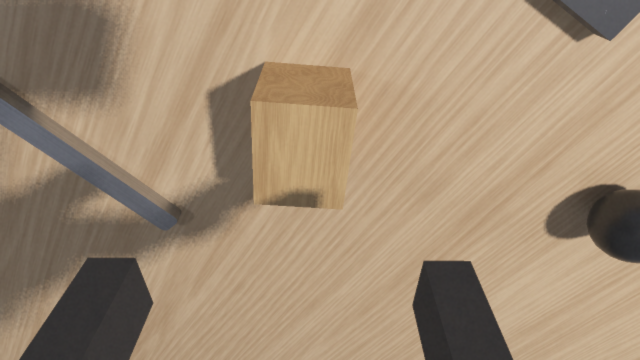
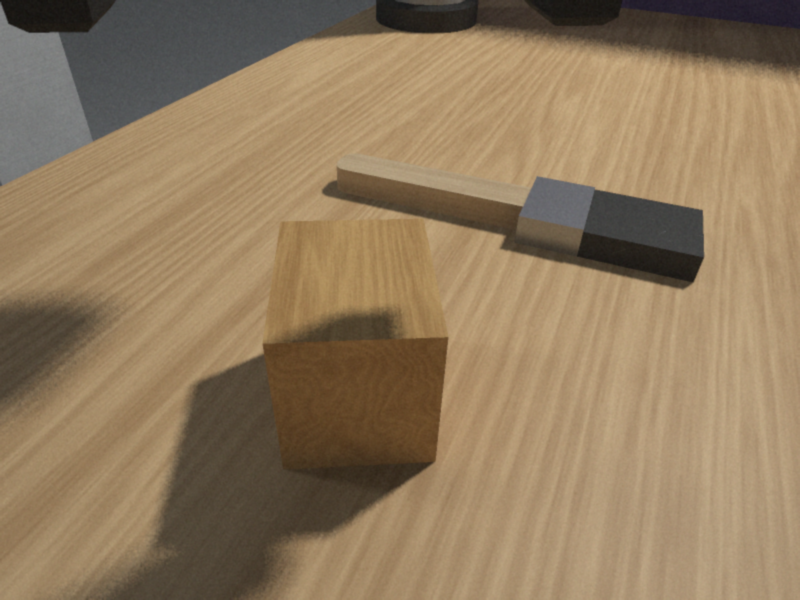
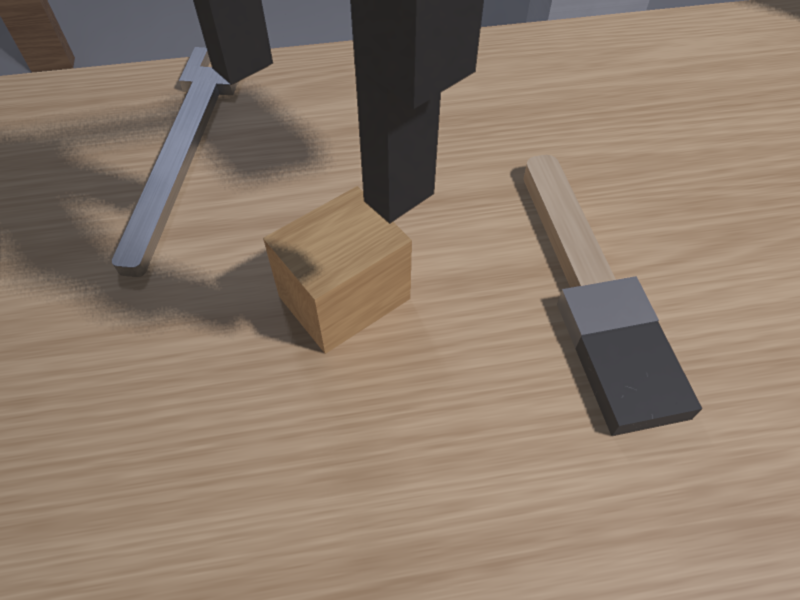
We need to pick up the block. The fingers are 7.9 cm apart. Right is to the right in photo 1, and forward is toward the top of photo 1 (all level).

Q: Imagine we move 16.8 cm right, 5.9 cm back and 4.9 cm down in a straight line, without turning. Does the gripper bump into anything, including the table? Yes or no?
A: No
